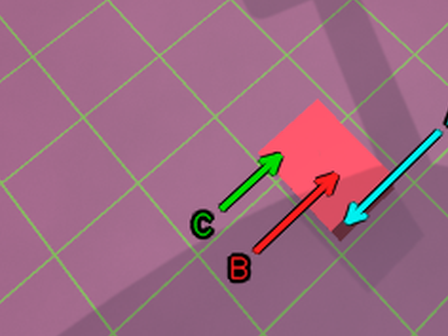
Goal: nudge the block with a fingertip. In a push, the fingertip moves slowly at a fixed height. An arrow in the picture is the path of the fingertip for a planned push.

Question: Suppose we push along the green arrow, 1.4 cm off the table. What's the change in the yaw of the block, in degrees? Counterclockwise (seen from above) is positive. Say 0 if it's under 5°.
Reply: -42
